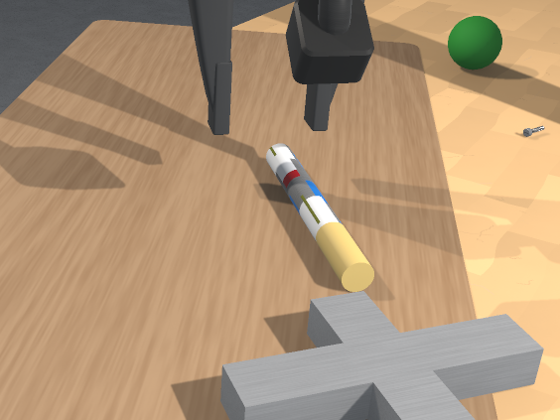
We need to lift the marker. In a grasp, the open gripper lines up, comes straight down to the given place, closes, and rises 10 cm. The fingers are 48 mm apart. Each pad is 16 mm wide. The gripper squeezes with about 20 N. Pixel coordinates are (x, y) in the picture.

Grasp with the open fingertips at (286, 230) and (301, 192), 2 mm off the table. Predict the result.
A finger hits the marker on the way in.
